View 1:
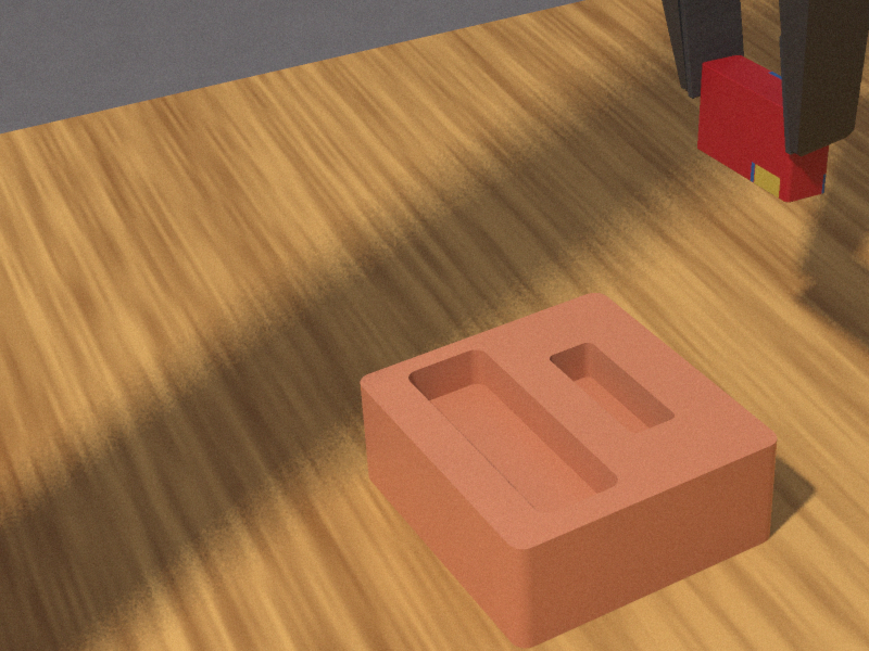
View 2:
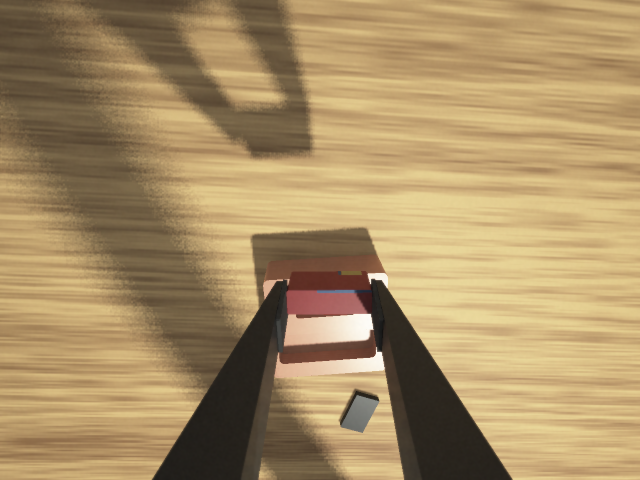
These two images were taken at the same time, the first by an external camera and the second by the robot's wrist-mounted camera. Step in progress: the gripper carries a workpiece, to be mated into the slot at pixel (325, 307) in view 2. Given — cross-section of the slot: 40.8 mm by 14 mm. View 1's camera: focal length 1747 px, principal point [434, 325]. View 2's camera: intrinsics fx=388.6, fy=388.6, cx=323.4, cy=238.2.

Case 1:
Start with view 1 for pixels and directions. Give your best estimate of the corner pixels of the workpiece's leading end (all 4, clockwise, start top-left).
[695, 147], [733, 138], [826, 193], [786, 203]
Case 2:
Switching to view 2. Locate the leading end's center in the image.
[329, 282]
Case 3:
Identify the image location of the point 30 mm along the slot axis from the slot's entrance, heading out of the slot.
[328, 332]
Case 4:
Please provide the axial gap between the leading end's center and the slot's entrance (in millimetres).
52 mm
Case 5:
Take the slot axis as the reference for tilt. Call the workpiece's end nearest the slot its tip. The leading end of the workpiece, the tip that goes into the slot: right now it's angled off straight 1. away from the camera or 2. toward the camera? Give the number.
1
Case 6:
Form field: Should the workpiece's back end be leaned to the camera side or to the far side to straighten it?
The back end should be leaned 4.2° to the far side.
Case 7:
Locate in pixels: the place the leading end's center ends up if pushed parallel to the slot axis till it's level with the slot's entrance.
[323, 246]
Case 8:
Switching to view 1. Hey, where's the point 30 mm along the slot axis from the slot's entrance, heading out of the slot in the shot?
[611, 291]
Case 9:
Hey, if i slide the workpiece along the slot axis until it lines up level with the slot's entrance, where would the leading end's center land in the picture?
[748, 334]
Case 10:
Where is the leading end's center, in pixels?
[758, 169]
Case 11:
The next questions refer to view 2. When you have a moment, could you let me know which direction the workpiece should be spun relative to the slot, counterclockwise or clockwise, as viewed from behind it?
Counterclockwise
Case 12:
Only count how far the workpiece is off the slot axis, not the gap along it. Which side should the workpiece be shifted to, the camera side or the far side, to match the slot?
The far side, 45 mm.
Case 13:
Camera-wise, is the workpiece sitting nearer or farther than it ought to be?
nearer
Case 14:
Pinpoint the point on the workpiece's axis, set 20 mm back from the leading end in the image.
[329, 298]
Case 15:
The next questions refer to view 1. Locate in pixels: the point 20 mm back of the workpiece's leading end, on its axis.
[764, 97]
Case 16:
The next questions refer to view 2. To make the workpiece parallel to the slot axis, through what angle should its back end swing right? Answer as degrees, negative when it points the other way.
3.1
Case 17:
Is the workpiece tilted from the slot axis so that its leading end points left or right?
right
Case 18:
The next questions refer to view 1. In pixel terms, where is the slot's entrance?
[610, 386]
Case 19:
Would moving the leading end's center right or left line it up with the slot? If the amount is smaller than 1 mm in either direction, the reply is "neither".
left
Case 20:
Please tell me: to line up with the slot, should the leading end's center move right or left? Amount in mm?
left, 36 mm
